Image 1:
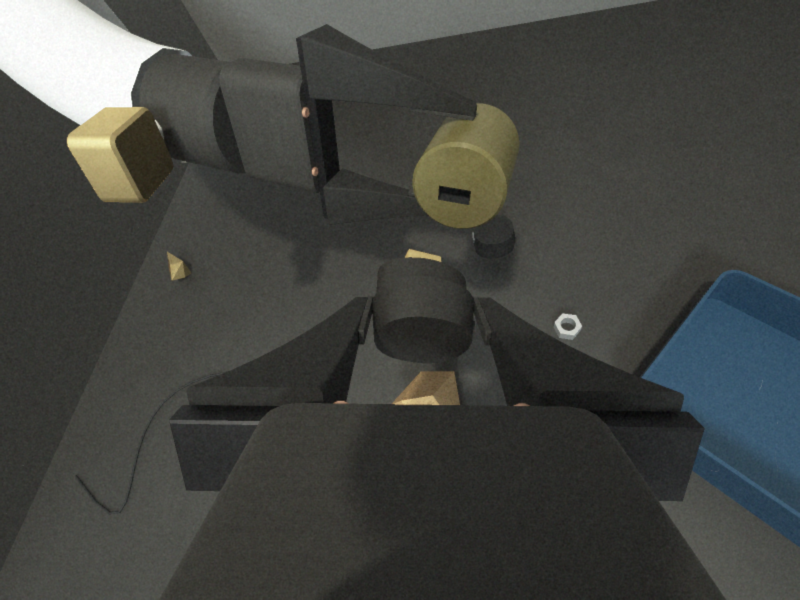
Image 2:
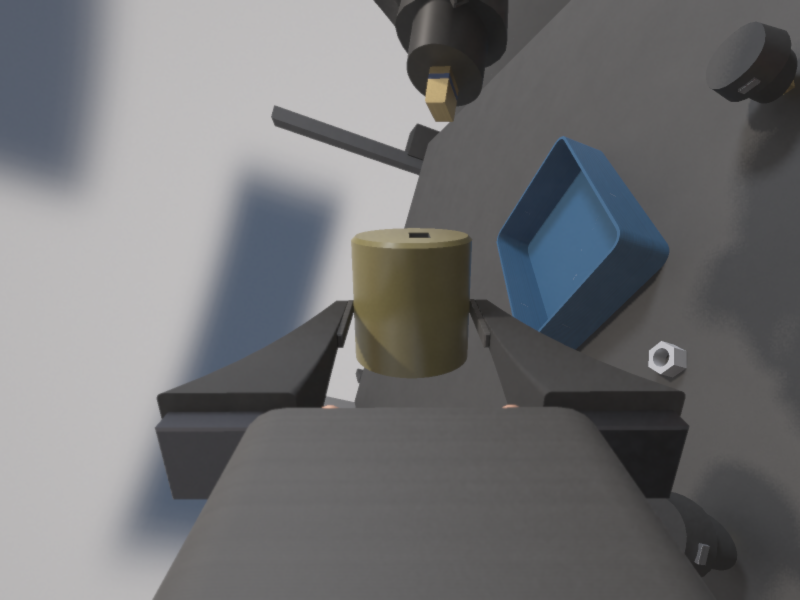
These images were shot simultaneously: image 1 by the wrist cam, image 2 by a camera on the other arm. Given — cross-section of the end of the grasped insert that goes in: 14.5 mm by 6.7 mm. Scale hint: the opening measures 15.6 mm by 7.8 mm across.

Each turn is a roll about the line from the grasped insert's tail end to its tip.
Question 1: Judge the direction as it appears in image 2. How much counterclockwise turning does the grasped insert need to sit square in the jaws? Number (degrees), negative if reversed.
-19
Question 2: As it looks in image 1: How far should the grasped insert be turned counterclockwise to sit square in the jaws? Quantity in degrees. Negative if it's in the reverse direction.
19
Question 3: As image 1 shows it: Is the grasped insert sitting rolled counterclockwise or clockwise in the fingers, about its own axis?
Clockwise
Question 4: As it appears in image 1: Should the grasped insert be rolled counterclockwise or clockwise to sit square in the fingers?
Counterclockwise
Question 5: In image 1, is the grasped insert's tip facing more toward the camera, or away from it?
Away
